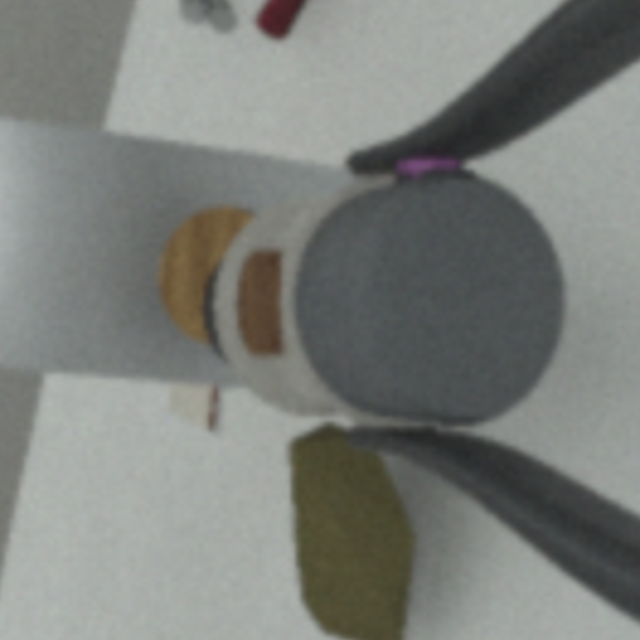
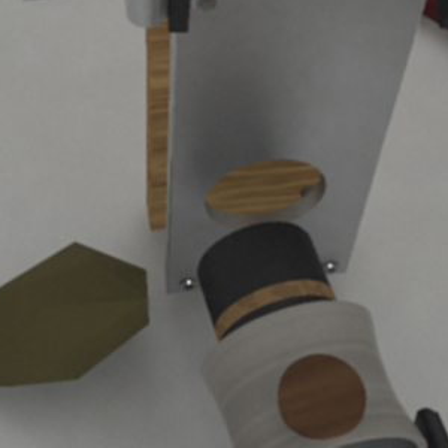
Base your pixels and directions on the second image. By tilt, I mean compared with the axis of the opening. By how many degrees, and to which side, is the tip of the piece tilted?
6.6° to the left
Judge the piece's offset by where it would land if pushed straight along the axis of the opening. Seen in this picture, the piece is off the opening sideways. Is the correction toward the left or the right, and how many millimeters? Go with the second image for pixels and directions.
Toward the right, 6.0 mm
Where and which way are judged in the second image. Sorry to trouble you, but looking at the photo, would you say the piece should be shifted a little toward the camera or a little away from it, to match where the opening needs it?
toward
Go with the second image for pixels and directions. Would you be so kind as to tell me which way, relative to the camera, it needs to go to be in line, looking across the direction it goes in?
Toward the camera
